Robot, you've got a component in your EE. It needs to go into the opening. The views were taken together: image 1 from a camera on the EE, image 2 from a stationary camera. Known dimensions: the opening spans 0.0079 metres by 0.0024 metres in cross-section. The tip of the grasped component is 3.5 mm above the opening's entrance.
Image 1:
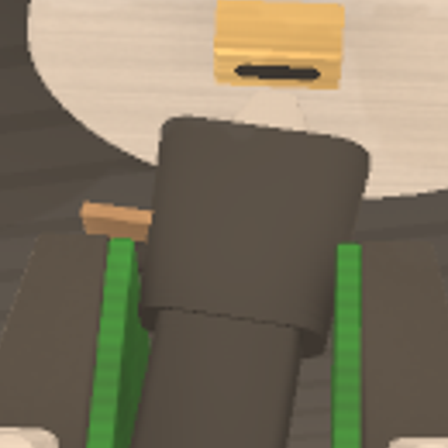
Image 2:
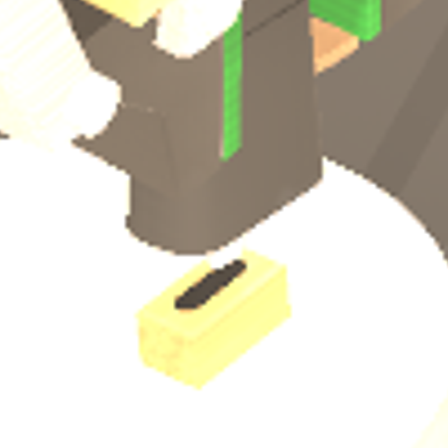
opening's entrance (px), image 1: (277, 72)
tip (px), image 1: (276, 94)
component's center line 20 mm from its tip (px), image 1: (237, 300)
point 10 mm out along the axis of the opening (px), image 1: (273, 169)
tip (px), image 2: (226, 259)
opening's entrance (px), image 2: (210, 285)
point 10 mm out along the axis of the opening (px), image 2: (200, 187)
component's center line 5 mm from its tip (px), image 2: (226, 206)
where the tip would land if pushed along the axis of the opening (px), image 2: (230, 293)
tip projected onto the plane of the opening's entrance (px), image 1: (277, 60)
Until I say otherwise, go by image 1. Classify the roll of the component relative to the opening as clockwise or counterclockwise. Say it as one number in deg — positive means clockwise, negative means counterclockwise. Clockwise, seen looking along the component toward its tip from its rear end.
-2
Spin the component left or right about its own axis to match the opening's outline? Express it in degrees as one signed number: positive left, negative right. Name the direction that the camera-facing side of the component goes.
-2
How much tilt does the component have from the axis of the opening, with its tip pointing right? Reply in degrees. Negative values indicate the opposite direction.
7
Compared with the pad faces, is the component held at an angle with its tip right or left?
right
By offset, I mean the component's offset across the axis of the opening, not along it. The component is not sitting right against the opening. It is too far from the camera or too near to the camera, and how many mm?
Too near to the camera, by 2.0 mm.
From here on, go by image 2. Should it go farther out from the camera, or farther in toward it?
Farther out from the camera, 1.4 mm.
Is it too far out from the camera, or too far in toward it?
Too far in toward the camera, 1.4 mm.
